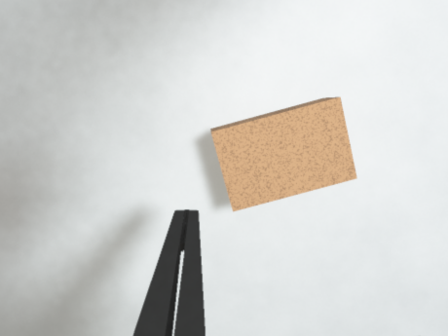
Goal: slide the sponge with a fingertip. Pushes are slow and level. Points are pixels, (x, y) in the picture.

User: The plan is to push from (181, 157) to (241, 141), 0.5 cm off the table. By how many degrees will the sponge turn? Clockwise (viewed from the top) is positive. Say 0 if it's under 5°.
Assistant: 8
